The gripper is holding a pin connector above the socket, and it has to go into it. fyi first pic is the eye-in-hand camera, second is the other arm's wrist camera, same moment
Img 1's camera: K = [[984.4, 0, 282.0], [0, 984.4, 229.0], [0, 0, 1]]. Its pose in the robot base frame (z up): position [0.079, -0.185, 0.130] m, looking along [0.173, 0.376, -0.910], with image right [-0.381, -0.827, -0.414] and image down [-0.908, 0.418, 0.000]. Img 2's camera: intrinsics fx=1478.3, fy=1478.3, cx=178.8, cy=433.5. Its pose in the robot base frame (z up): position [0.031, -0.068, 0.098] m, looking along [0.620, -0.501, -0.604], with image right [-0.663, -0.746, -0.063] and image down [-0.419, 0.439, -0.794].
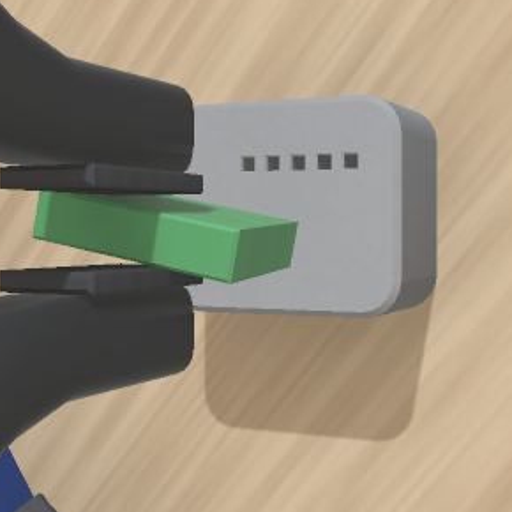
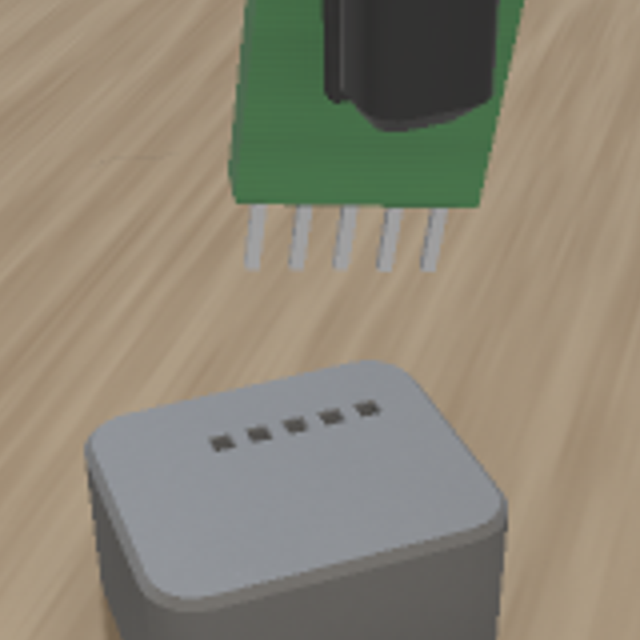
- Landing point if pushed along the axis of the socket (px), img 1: [305, 224]
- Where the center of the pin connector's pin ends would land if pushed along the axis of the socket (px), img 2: [339, 472]
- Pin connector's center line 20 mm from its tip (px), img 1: [150, 232]
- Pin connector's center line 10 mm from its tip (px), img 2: [358, 151]
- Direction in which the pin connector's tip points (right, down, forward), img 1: [0.29, -0.04, 0.95]
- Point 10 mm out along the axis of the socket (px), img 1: [263, 157]

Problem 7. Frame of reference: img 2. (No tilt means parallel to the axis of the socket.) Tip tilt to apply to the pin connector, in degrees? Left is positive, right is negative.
-8°
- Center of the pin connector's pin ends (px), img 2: [339, 267]
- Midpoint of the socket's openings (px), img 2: [295, 425]
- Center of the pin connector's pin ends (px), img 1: [229, 223]
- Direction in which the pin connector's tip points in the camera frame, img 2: [-0.07, 0.79, 0.61]

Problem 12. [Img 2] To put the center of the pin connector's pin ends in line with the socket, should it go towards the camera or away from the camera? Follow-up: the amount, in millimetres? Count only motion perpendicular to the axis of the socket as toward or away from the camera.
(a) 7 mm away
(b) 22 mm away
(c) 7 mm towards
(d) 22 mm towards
a

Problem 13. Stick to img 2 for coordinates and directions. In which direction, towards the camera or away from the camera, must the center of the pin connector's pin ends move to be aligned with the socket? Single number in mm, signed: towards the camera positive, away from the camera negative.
-7

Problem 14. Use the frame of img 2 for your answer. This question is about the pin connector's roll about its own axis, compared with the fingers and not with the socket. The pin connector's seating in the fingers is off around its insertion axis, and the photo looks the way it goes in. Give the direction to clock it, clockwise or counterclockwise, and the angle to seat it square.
counterclockwise, 12°

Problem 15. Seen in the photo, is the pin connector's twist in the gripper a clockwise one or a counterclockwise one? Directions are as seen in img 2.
It's a clockwise twist.

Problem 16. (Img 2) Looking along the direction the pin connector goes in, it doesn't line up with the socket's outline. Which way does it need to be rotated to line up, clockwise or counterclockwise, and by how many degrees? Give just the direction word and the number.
counterclockwise 12

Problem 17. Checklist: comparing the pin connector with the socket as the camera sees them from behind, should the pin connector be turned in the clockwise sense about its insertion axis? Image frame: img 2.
No
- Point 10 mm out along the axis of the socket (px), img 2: [294, 333]
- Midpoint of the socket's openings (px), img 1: [297, 163]

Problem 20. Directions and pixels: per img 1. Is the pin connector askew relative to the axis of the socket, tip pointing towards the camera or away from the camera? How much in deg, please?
Away, 8°

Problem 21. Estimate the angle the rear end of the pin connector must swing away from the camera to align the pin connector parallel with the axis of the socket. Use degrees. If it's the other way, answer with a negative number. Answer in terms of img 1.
+8

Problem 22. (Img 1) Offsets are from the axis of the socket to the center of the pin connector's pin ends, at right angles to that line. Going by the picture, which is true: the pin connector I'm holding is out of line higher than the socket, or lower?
lower
